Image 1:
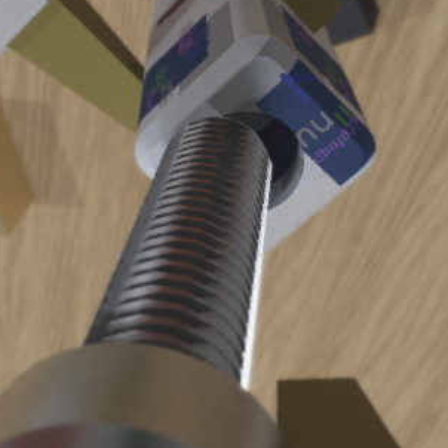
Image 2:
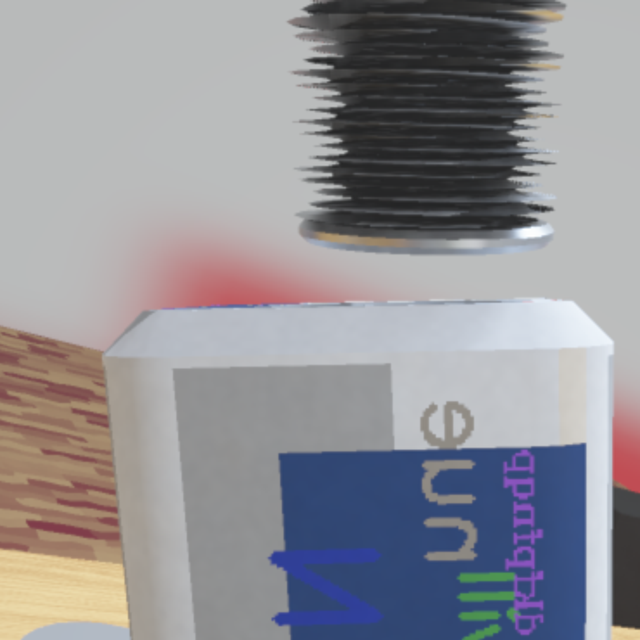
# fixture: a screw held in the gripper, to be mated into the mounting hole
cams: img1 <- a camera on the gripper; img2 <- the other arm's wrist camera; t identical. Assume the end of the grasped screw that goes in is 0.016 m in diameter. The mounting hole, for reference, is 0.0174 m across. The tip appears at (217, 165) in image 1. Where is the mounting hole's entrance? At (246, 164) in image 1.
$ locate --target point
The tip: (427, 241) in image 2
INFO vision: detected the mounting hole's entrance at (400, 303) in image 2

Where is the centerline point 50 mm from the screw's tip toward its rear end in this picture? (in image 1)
(164, 365)

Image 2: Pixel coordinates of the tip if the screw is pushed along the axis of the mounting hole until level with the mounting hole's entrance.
(429, 303)

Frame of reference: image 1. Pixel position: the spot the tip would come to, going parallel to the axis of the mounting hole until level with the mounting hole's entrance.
(216, 154)

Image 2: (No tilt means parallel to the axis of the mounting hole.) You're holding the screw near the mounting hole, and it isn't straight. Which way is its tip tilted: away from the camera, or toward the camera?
away

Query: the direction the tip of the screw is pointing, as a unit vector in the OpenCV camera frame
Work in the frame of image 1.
[0.10, -0.39, 0.91]

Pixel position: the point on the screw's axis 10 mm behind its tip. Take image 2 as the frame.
(428, 61)

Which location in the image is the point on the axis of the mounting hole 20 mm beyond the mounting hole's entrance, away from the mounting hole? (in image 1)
(255, 232)

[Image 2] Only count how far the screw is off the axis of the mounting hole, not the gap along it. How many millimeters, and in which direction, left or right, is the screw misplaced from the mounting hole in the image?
1.8 mm, right

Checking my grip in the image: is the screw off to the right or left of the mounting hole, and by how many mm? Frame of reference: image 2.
Right, 1.8 mm

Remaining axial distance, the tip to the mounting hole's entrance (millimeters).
3.7 mm

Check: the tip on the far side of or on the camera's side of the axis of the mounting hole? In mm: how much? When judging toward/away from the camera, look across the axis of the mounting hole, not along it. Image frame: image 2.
Camera's side, 4.4 mm

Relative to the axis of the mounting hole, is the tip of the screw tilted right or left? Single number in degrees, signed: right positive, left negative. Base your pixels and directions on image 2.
-2.0

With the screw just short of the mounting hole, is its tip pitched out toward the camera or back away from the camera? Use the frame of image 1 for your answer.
Back away from the camera
